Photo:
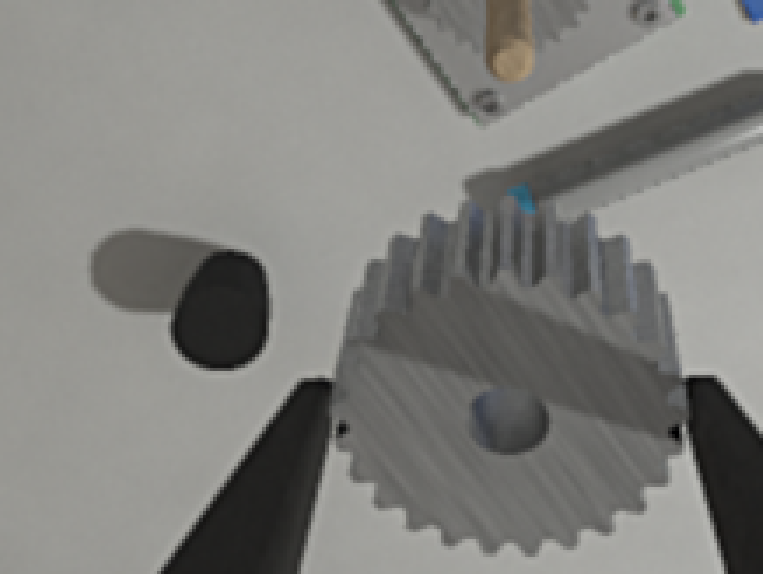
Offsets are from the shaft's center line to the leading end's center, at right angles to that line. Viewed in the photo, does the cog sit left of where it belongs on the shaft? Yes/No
Yes
